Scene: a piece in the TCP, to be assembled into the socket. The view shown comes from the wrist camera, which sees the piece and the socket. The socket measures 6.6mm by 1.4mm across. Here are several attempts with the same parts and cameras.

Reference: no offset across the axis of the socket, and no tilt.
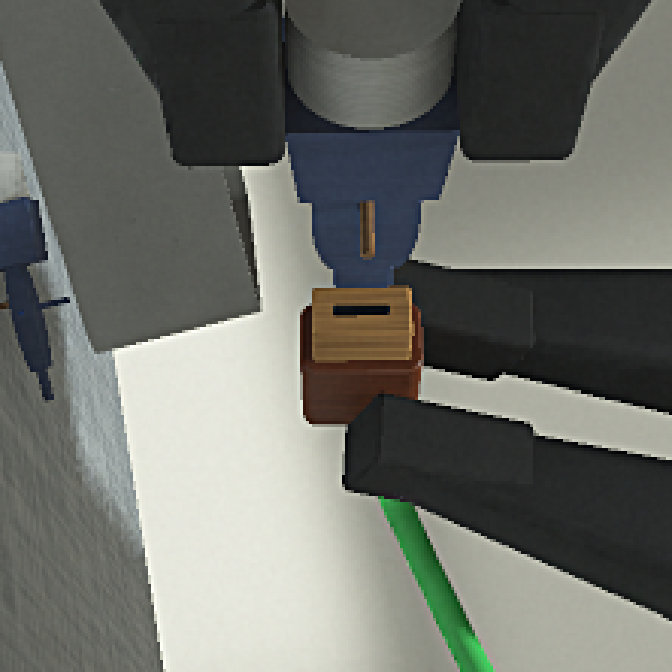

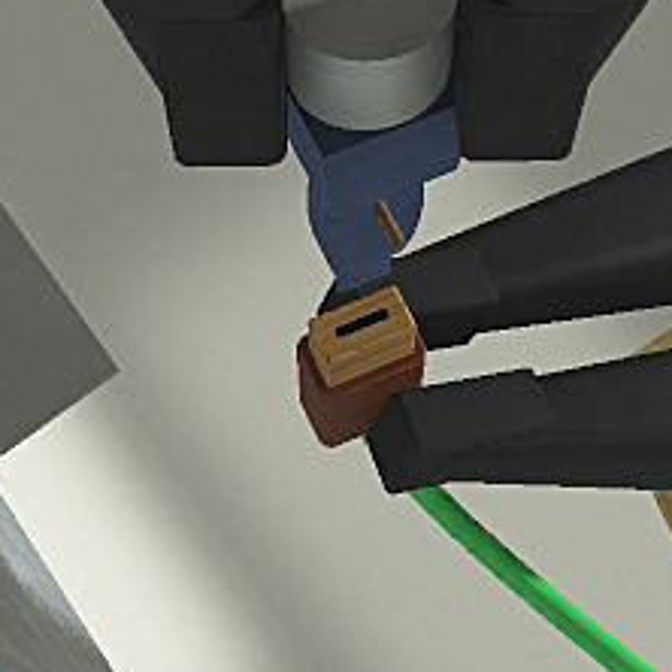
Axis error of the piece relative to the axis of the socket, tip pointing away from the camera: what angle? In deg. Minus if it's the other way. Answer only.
0

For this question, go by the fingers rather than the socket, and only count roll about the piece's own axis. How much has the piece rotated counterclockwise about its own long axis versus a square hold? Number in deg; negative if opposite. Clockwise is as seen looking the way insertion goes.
+23

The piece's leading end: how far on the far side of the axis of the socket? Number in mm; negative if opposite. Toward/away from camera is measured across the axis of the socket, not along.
0.0
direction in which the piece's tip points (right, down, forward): [0.02, 0.46, 0.89]

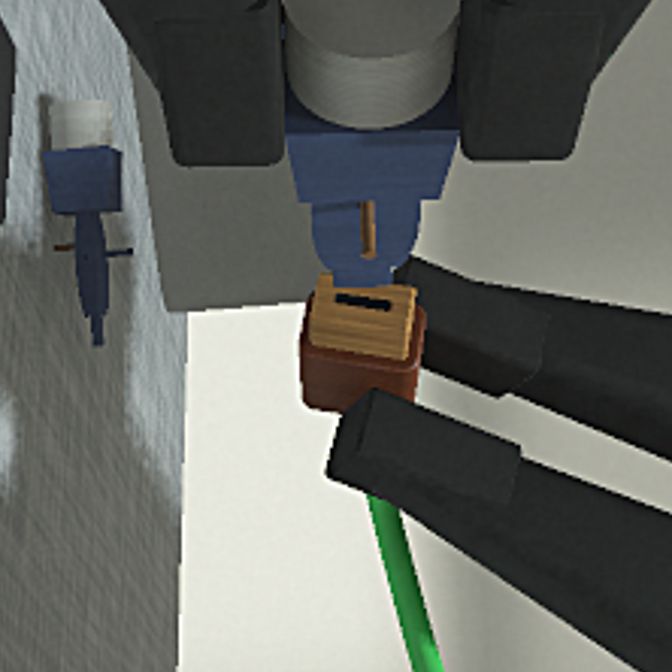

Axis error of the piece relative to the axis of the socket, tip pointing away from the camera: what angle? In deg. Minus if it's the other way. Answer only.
0

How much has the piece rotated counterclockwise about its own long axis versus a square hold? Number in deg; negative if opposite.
+1

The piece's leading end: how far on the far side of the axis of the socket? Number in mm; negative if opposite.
-1.3
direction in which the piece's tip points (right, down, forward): [0.02, 0.47, 0.88]

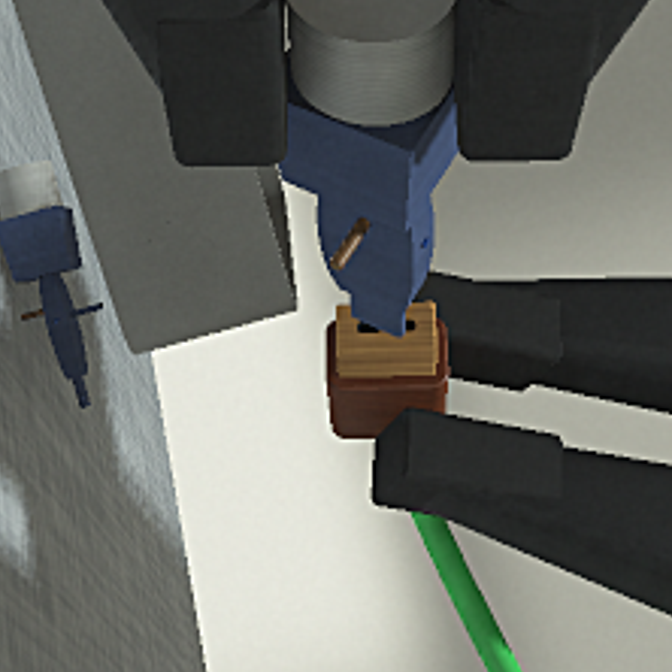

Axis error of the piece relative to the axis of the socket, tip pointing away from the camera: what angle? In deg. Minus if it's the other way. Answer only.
-8

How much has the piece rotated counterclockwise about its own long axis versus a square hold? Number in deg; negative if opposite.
-30

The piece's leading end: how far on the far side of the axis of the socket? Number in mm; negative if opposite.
-3.1
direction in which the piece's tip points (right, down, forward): [0.05, 0.57, 0.82]

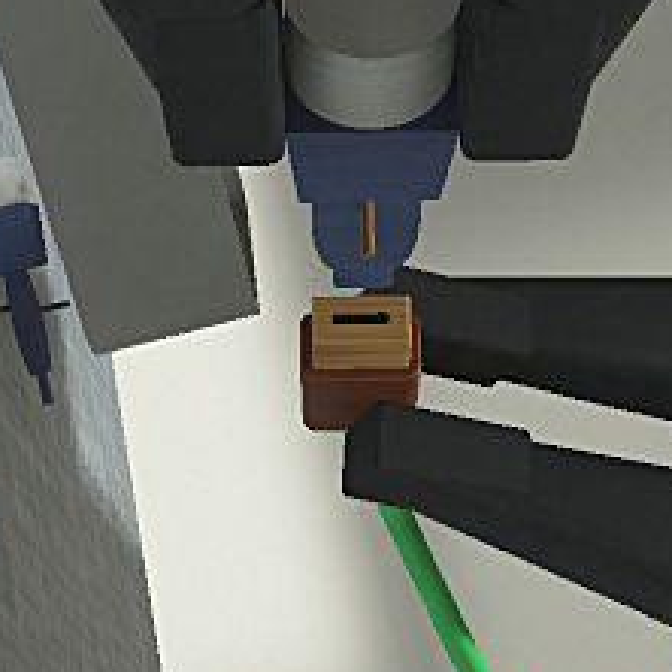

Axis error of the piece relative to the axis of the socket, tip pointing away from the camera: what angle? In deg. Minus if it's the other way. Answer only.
0

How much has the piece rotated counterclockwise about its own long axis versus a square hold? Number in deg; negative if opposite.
0

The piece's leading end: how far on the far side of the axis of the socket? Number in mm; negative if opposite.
+0.1
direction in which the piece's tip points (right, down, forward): [0.02, 0.47, 0.88]
